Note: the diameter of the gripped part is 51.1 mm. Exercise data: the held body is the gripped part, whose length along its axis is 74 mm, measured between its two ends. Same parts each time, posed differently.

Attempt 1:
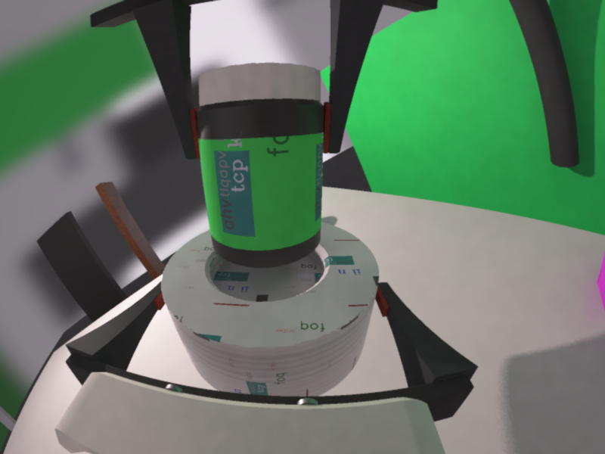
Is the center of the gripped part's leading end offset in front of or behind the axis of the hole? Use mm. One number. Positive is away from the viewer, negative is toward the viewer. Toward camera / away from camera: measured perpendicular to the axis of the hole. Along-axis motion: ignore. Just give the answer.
6.6
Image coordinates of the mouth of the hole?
[266, 259]
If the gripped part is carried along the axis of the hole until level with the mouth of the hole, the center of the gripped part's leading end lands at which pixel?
[267, 252]
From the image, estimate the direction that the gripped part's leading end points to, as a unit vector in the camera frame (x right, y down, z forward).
[0.00, 0.90, 0.43]

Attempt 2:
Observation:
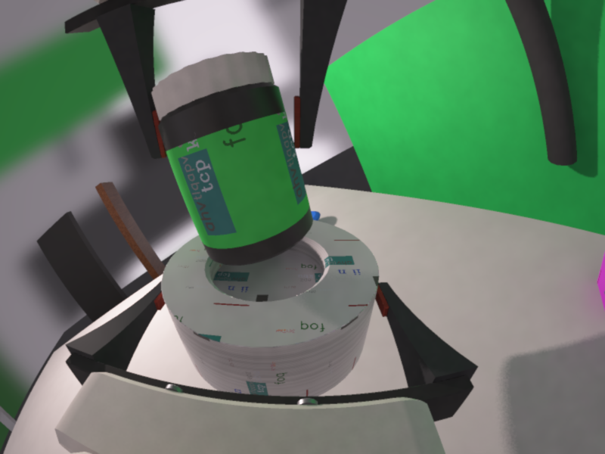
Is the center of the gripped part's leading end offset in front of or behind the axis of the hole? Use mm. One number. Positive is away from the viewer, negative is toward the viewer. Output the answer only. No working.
5.0
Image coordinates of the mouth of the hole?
[266, 259]
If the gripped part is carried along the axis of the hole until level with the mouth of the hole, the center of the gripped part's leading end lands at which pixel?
[261, 254]
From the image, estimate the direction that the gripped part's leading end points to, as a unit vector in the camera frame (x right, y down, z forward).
[0.24, 0.87, 0.43]

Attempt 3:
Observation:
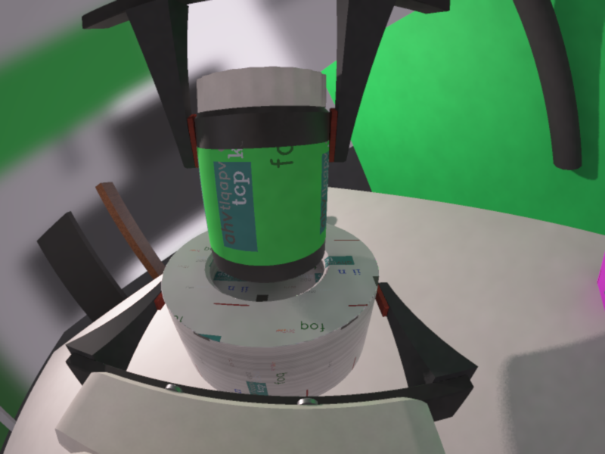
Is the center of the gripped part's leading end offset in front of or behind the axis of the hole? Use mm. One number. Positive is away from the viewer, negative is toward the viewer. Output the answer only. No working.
0.0
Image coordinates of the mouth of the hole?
[266, 259]
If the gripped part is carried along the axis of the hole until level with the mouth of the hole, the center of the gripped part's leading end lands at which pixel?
[269, 259]
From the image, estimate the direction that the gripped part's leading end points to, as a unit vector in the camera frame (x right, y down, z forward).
[0.00, 0.90, 0.43]

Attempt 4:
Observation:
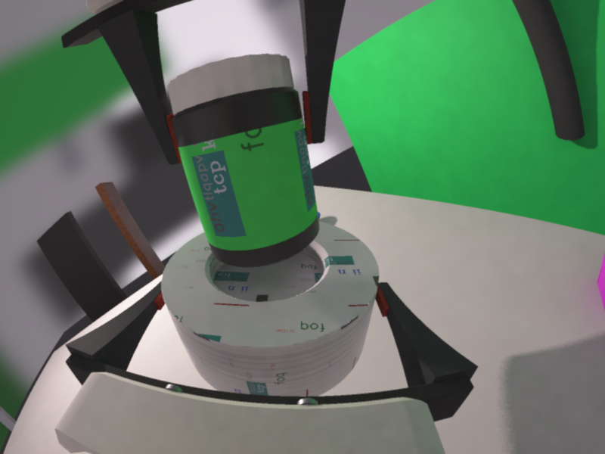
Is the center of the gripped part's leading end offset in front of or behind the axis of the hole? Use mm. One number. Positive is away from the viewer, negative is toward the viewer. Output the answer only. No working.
4.9
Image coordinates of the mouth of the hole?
[266, 259]
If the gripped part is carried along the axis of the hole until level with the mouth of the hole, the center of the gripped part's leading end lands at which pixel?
[266, 254]
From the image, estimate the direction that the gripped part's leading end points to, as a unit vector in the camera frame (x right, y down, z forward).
[0.16, 0.88, 0.45]

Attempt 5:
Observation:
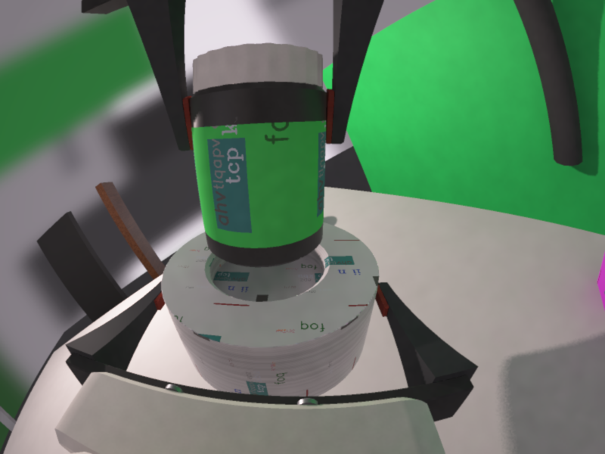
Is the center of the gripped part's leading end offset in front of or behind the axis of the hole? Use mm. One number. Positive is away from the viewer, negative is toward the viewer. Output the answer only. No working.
0.0
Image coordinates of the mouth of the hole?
[266, 259]
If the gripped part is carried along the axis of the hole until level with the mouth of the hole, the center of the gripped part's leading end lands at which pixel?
[266, 259]
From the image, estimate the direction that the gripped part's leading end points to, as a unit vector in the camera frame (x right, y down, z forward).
[0.00, 0.90, 0.43]

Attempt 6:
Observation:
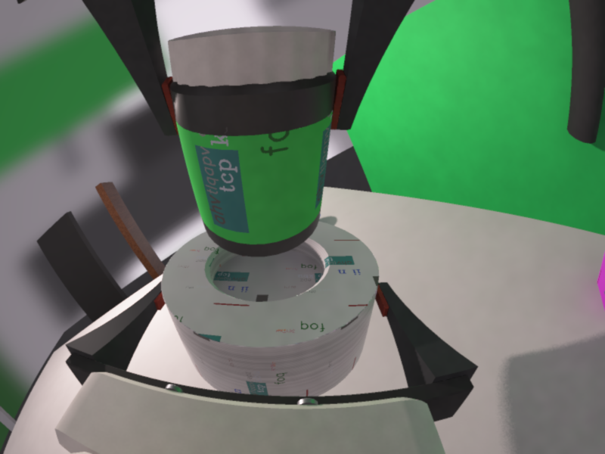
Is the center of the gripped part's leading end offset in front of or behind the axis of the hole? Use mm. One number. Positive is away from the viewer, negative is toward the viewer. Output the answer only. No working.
3.7
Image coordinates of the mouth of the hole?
[266, 259]
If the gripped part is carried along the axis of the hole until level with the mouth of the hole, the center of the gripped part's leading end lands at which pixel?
[264, 255]
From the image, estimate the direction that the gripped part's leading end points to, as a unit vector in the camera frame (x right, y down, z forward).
[-0.05, 0.69, 0.72]

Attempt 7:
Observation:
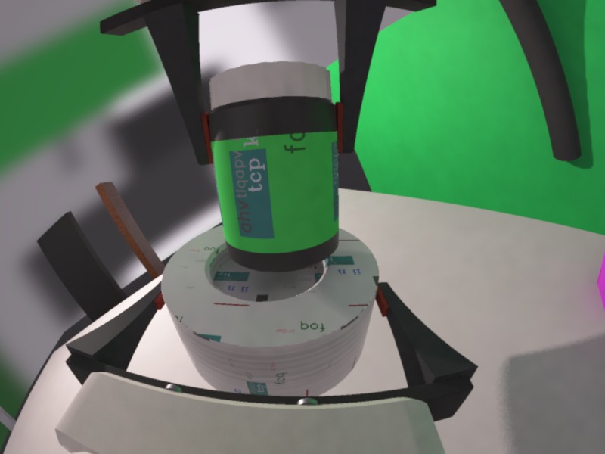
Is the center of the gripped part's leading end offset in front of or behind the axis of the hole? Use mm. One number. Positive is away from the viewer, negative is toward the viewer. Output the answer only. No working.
1.9
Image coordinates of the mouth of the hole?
[266, 259]
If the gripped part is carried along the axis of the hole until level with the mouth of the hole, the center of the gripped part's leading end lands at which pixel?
[283, 256]
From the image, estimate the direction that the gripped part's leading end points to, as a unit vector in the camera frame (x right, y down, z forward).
[0.06, 0.93, 0.37]

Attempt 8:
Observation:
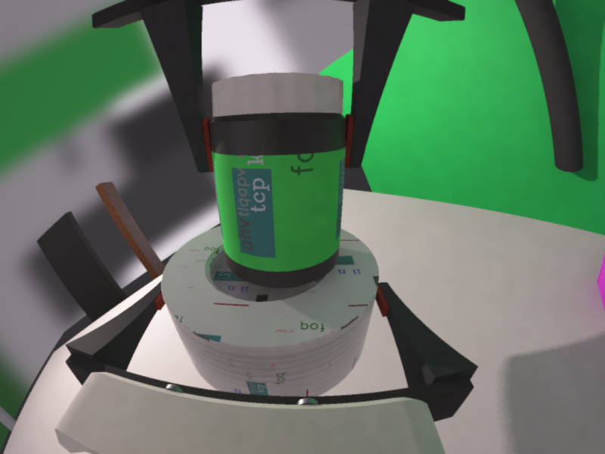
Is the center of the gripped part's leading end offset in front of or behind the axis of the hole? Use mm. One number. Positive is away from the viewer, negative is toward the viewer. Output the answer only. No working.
-1.1
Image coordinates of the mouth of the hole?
[266, 259]
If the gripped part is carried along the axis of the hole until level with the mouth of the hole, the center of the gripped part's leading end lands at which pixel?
[282, 259]
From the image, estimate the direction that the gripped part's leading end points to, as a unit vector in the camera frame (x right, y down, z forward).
[0.00, 0.90, 0.43]
